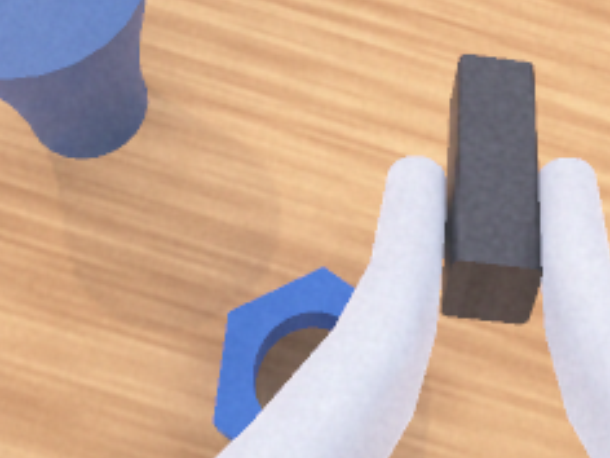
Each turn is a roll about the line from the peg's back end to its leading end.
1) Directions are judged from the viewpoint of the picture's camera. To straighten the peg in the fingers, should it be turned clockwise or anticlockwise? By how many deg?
10° anticlockwise

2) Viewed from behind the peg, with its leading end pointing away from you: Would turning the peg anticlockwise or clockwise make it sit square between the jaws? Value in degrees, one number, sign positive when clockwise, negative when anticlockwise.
-10

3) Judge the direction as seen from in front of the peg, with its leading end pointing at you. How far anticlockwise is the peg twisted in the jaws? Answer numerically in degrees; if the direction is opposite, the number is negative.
+10
